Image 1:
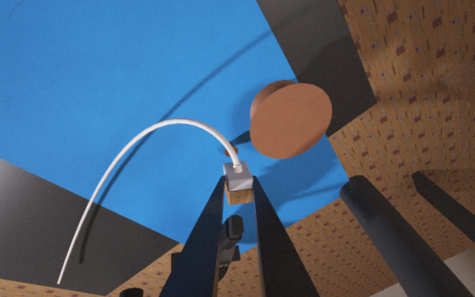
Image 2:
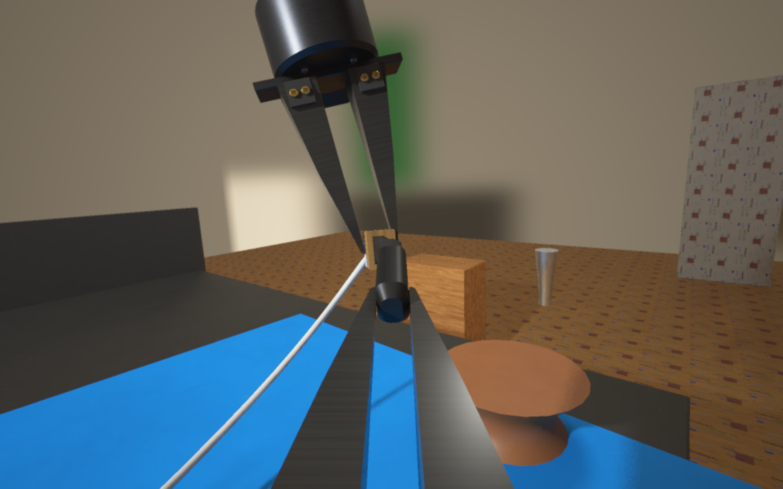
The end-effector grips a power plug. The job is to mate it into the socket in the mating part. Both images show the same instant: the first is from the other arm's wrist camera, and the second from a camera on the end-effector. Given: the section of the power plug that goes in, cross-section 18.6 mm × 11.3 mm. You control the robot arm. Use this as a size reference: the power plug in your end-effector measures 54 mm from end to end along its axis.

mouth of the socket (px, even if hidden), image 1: (237, 192)
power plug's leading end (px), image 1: (237, 224)
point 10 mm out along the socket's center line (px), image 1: (237, 201)
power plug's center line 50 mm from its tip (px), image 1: (224, 238)
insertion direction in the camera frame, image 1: [0.00, -0.87, -0.49]
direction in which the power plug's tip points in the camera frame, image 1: [0.28, -0.57, -0.77]
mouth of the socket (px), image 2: (382, 249)
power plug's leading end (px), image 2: (392, 252)
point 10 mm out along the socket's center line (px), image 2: (384, 250)
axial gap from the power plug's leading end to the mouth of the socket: 38.6 mm
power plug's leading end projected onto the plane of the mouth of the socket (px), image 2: (382, 249)
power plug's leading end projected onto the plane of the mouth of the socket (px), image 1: (237, 193)

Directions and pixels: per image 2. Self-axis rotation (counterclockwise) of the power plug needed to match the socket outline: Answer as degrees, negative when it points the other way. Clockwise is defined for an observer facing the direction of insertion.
-2.3

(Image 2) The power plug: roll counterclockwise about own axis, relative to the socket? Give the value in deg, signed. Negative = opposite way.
2.3

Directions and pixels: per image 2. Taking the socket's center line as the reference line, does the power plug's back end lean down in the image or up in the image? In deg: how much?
down, 27.0°

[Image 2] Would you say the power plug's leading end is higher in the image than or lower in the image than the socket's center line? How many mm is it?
higher, 0.1 mm

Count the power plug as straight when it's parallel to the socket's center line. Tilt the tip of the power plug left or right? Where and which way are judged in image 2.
Left
